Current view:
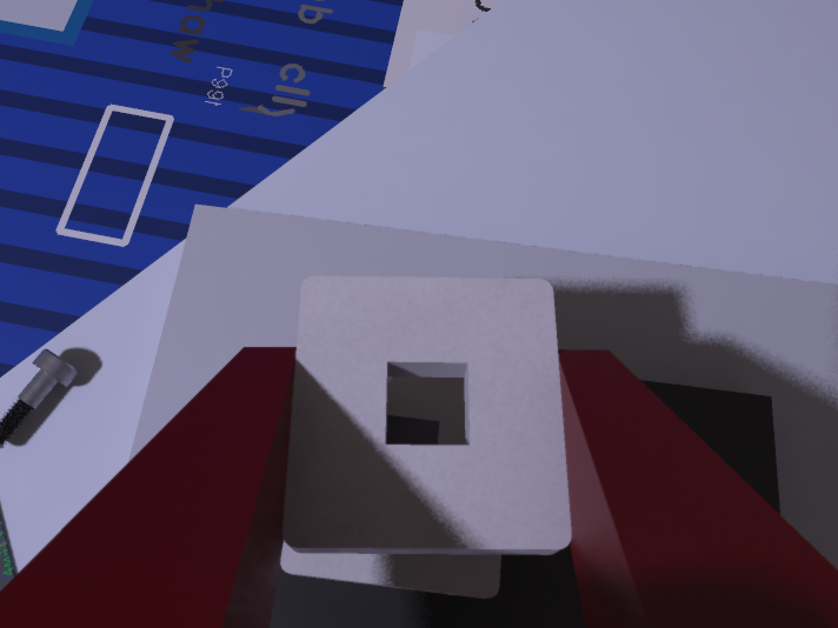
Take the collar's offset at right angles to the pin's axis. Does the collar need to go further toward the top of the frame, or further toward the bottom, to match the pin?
Further toward the bottom

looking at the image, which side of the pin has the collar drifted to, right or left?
right

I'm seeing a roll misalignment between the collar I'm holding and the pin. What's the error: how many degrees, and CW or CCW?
6.1° CCW

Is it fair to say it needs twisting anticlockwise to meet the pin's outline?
No

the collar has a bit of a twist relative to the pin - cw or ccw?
ccw
